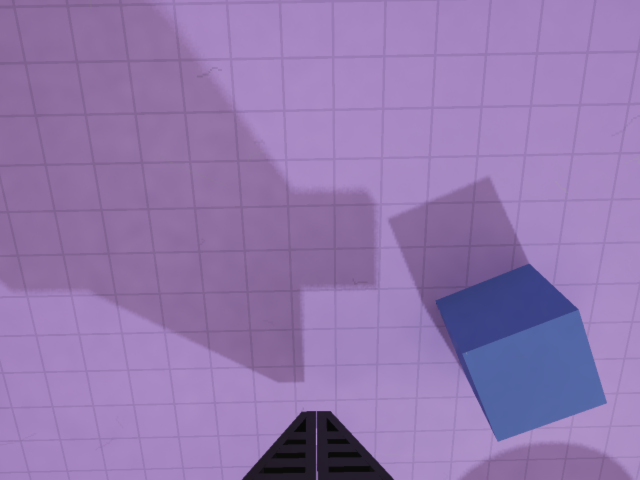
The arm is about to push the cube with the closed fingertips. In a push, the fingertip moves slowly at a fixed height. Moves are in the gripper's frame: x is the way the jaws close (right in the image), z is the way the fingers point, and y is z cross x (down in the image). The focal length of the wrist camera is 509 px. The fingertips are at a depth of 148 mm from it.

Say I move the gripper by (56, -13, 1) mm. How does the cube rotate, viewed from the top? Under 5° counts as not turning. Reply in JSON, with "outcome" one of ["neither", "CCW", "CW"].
{"outcome": "CCW"}
